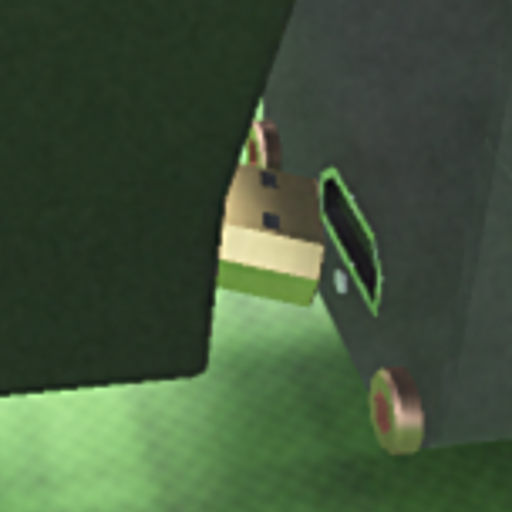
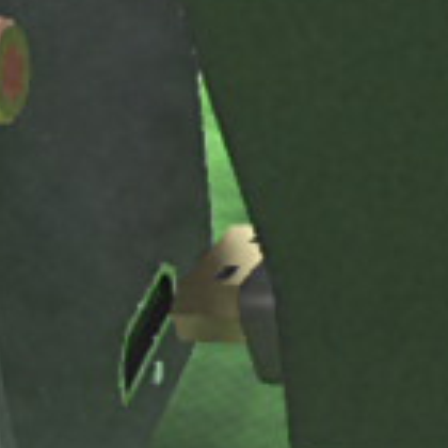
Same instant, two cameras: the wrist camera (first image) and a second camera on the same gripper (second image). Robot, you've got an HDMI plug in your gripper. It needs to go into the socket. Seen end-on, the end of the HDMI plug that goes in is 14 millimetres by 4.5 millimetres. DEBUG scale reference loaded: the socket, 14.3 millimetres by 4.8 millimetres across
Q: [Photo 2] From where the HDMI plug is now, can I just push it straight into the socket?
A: Not yet. Swing the HDMI plug's back end 17.9° away from the viewer, pivoting on its tip. Move the HDMI plug 4.8 mm toward the bottom of the picture and 1.6 mm toward the viewer. Then guide it straight in.
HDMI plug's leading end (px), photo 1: [314, 234]
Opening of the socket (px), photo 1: [349, 231]
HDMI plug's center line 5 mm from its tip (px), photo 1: [253, 221]
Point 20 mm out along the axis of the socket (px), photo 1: [115, 252]
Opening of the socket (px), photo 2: [148, 324]
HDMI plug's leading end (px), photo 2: [209, 274]
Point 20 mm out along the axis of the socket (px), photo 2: [372, 342]
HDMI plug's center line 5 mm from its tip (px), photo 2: [257, 276]
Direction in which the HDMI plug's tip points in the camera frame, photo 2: [-0.91, -0.02, 0.41]
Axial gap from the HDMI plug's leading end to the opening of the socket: 4.6 mm
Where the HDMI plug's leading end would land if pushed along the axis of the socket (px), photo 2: [158, 271]
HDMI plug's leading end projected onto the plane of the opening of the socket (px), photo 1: [369, 229]
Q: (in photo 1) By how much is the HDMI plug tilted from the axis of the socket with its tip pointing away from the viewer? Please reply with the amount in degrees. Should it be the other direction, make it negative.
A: -4.4
